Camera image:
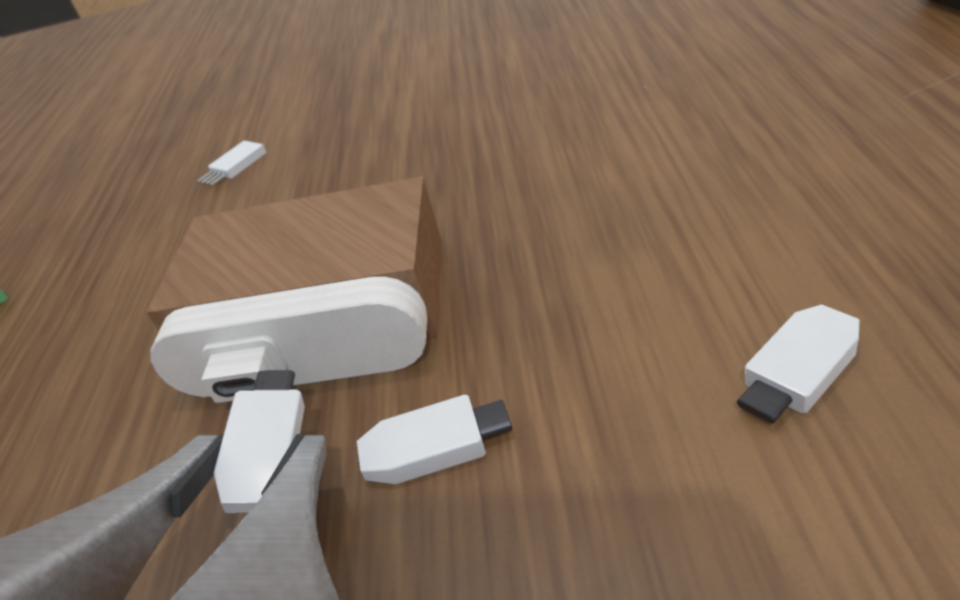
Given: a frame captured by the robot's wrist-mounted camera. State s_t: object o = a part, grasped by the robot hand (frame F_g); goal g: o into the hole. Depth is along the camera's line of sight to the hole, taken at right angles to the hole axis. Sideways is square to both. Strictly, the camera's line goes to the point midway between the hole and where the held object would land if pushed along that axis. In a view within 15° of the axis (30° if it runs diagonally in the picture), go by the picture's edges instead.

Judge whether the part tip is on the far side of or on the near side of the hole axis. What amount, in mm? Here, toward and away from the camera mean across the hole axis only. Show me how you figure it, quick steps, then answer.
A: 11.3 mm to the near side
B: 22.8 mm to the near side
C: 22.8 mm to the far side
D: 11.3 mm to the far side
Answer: Tip at [276, 373], hole at [236, 387]
Gap along the axis ≈ 2.7 mm
Pushed straight in, it lands at [279, 364]
Its miss has a component of 33.4 px to the near side
Scale that way ≈ 2.96 px/mm
Offset = 33.4 / 2.96 = 11.3 mm
Final answer: A
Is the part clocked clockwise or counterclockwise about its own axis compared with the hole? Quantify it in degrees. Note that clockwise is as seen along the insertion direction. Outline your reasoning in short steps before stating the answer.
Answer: Across its tip, its midline runs from [257, 373] to [295, 372]
Matched to the hole, that would run from [259, 375] to [294, 370]
So it's rolled about 11° clockwise
Final answer: 11° clockwise
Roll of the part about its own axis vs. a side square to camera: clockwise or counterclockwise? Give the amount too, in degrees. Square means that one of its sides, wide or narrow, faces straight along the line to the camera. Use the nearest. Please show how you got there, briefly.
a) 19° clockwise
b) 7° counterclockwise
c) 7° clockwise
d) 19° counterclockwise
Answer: Across its tip, its midline runs from [257, 373] to [295, 372]
Square to the camera, that would run from [257, 369] to [295, 376]
So it's rolled about 19° counterclockwise
Final answer: d
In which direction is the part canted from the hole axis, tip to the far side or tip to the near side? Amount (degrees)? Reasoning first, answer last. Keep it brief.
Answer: If it were straight, the part would be seen about 48° from end-on
It's seen about 51° from end-on
Its rear end leans 51 - 48 = 3° to the far side, so its tip points to the near side
Final answer: 3° to the near side
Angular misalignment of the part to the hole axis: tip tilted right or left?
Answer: Left
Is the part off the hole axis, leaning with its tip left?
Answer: Yes
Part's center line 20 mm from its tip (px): [258, 450]
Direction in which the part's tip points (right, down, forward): [-0.01, -0.70, 0.72]
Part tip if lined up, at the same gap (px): [233, 396]
